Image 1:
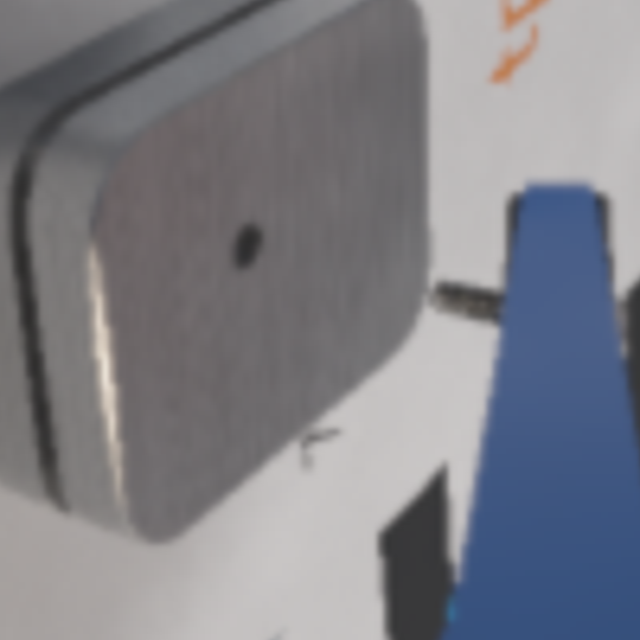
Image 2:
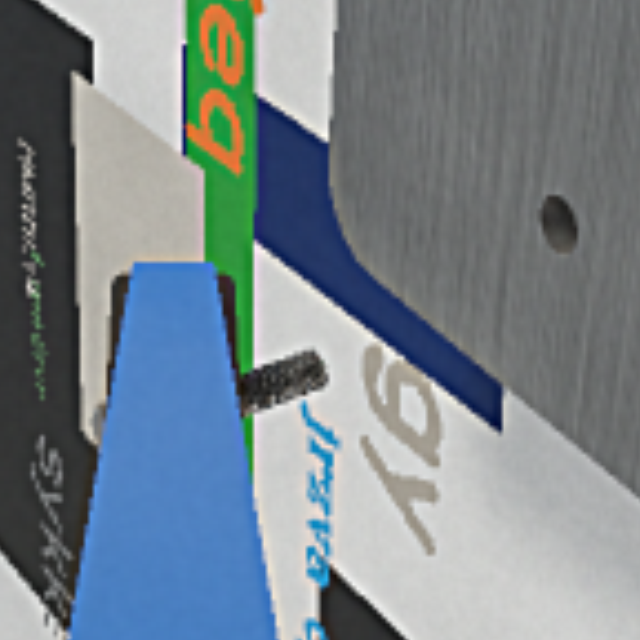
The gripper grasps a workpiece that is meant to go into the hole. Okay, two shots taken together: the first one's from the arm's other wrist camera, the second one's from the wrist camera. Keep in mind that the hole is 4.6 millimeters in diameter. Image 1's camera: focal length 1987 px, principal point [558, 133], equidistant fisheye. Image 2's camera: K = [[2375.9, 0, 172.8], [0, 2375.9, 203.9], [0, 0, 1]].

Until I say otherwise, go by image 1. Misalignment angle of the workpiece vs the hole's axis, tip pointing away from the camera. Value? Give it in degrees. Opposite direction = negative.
3

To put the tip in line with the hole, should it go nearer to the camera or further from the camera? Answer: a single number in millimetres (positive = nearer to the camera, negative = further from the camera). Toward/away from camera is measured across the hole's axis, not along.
-5.6

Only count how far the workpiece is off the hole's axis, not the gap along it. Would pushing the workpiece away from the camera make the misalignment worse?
No
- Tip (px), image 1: [438, 296]
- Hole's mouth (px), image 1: [247, 246]
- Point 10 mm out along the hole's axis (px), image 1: [337, 272]
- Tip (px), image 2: [318, 368]
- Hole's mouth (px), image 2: [558, 224]
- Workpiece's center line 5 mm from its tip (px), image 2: [255, 391]
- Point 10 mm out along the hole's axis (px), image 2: [446, 254]
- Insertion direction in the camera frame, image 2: [0.88, -0.21, 0.42]
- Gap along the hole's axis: 23.3 mm
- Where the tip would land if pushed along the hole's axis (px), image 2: [590, 292]
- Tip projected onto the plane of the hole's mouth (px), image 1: [216, 231]
